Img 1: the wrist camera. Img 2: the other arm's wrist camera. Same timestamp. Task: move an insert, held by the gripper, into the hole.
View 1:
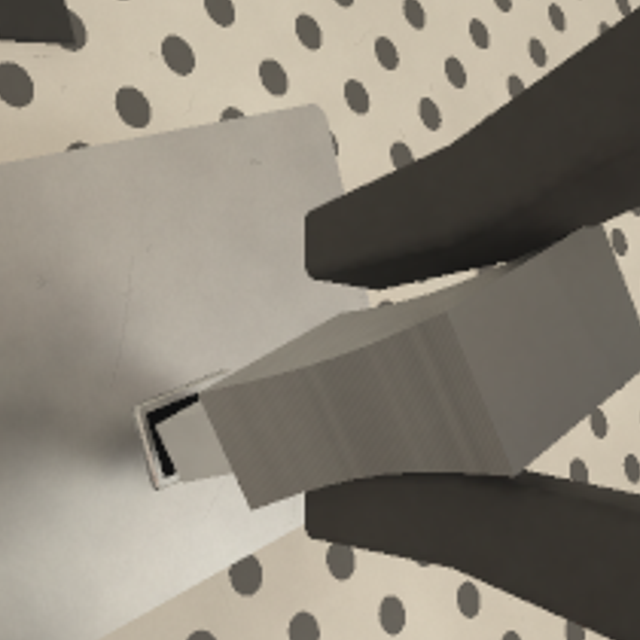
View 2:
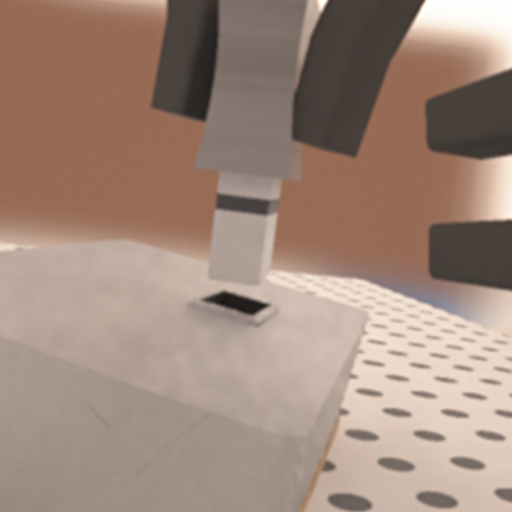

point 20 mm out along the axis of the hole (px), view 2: (264, 197)
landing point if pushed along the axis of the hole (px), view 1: (182, 433)
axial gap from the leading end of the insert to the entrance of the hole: 5 mm
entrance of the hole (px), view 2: (237, 302)
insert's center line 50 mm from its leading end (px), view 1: (536, 343)
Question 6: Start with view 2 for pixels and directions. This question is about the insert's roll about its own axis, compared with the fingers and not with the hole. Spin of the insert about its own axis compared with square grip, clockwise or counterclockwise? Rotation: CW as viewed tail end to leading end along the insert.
counterclockwise
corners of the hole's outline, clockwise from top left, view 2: (198, 299), (224, 289), (272, 304), (252, 316)
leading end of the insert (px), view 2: (239, 277)
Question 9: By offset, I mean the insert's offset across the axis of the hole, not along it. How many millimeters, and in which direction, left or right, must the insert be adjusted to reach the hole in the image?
1 mm, right
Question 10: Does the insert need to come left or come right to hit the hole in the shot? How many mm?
Right, 1 mm
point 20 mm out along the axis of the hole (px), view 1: (299, 419)
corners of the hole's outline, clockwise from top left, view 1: (145, 413), (228, 379), (244, 441), (164, 478)
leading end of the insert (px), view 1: (205, 431)
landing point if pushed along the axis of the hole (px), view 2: (232, 304)
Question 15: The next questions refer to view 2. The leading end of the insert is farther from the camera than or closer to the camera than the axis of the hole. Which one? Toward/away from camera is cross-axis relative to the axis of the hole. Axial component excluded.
closer
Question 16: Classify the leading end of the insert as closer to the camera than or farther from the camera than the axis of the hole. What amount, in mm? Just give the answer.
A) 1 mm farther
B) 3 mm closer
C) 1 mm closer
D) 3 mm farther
B
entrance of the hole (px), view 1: (197, 427)
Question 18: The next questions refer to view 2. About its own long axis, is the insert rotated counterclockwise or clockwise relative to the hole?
counterclockwise
